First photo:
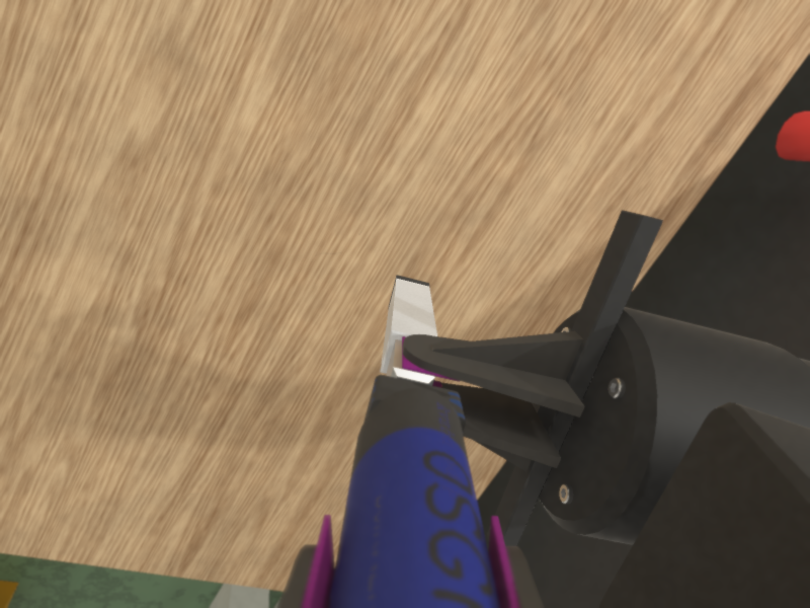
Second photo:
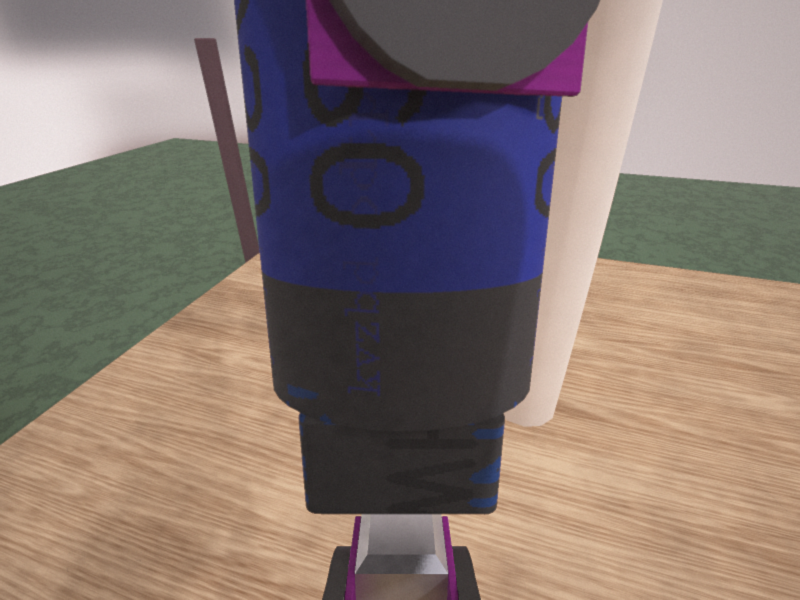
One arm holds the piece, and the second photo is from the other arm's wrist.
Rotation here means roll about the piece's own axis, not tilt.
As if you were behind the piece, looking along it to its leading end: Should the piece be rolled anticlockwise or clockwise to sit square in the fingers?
Anticlockwise
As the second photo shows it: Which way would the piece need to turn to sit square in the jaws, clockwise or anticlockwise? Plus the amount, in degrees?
Anticlockwise, 14°
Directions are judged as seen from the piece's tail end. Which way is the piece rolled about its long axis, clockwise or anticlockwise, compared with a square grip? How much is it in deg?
Clockwise, 14°
